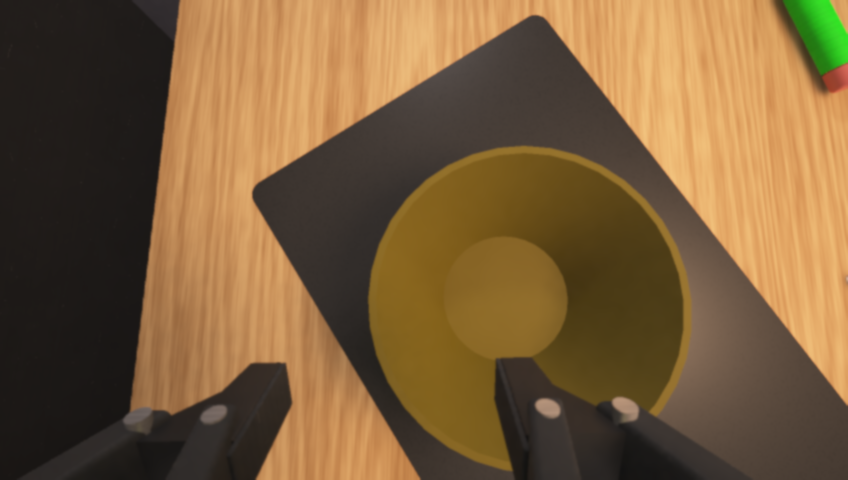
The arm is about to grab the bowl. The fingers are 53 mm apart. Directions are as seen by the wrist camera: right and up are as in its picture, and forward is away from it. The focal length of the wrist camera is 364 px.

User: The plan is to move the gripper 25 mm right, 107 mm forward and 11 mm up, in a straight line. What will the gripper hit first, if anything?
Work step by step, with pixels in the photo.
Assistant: Path of the gripper's tip: (392, 381) to (454, 286)
Height above the table: 123 mm to 18 mm
After 70 mm, a finger hits the bowl at (376, 320).
Answer: The bowl
